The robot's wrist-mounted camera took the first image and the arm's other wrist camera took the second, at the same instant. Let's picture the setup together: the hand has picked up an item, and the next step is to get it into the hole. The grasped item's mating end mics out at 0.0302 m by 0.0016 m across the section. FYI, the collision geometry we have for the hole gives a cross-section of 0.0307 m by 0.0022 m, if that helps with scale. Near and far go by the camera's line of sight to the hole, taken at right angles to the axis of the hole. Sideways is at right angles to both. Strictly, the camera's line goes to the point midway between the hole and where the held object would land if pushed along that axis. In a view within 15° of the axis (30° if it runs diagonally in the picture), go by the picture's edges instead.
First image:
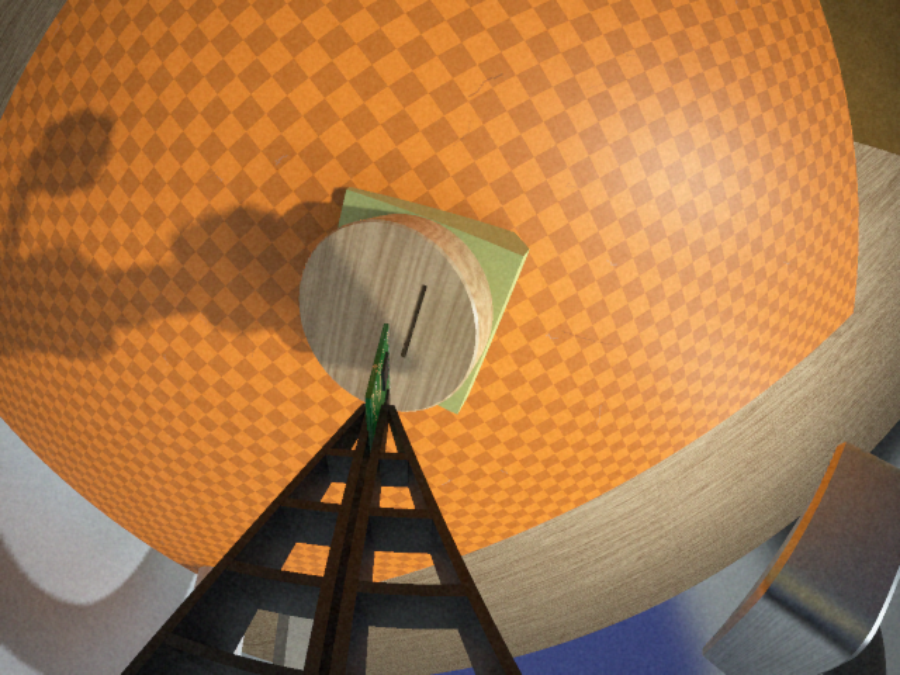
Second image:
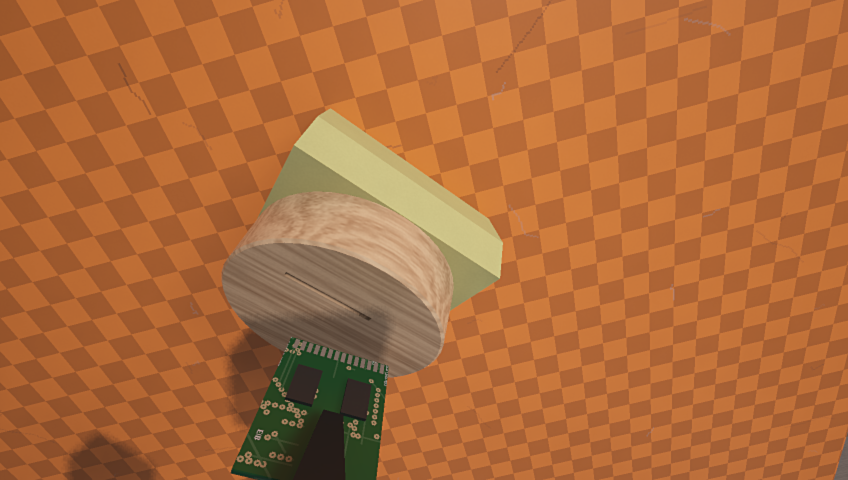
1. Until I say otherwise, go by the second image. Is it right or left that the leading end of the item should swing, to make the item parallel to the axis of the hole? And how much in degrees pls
3.6° right

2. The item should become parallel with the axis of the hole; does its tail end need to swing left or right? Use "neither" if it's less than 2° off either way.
left

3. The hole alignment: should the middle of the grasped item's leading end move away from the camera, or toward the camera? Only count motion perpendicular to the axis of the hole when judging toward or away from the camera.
toward

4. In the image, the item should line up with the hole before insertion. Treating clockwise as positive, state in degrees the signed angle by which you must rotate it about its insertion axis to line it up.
+14.1°

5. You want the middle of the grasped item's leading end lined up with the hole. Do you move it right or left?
left

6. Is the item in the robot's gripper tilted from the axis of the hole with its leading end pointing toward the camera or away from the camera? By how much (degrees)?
20.8° away
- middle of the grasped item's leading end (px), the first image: [387, 362]
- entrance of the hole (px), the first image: [412, 322]
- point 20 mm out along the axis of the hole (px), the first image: [387, 344]
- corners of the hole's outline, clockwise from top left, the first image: [421, 283], [427, 286], [405, 358], [400, 355]
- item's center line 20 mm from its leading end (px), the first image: [380, 398]
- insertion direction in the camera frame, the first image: [0.32, -0.37, 0.87]
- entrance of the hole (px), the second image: [328, 297]
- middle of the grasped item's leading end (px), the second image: [340, 353]
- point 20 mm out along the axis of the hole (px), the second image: [302, 353]
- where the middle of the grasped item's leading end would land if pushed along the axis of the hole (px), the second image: [356, 312]
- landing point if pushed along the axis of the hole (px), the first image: [405, 345]

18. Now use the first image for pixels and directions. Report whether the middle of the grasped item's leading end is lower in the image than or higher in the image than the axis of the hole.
lower

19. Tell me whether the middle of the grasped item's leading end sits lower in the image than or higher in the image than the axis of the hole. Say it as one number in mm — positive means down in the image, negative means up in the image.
4.4
